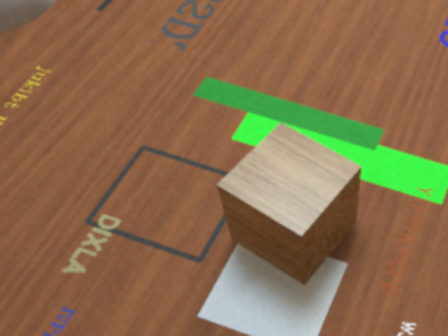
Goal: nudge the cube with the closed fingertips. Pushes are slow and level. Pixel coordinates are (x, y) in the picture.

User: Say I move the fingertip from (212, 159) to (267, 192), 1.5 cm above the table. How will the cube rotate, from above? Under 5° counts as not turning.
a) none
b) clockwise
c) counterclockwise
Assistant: a

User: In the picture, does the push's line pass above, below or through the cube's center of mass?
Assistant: Through it

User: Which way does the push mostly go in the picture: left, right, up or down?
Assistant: right
